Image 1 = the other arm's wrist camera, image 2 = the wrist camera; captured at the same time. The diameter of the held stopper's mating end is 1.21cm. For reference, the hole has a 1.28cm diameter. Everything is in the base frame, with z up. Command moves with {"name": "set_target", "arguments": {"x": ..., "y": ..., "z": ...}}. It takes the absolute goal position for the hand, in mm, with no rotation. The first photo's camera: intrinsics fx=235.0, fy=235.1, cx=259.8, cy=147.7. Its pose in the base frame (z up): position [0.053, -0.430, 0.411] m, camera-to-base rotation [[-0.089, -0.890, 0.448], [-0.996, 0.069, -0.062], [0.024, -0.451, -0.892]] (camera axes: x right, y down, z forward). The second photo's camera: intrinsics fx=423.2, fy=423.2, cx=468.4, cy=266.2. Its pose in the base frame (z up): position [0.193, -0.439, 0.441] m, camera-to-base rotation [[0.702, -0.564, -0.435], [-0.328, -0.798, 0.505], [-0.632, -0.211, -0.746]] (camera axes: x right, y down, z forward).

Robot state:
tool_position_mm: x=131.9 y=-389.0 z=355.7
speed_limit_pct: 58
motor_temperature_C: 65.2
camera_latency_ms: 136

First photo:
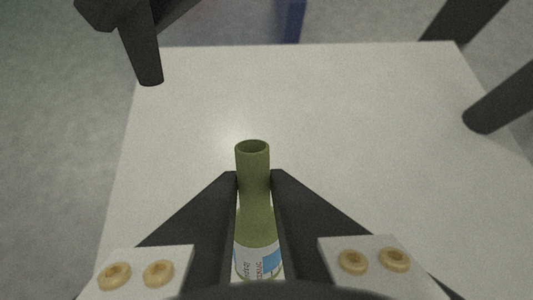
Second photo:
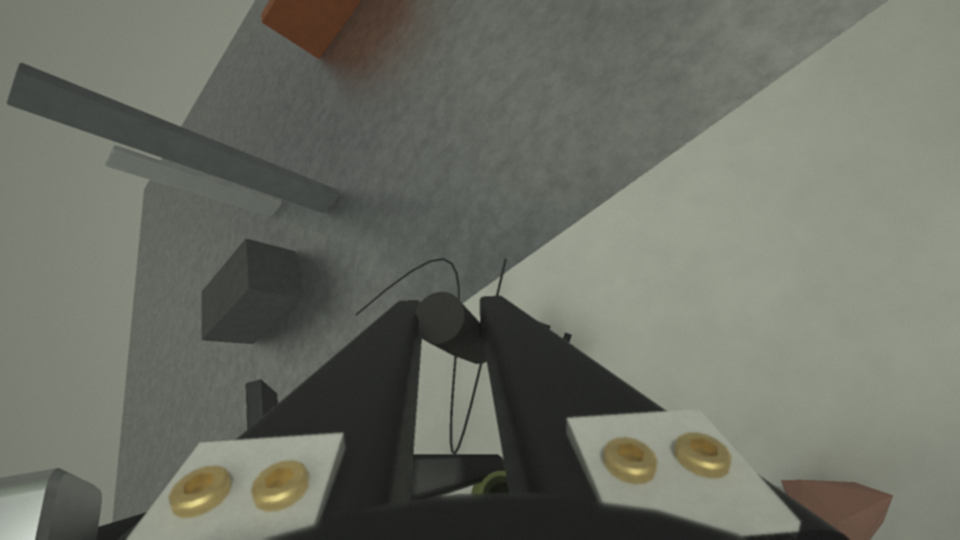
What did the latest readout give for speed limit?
58%

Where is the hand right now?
x=131.9 y=-389.0 z=355.7
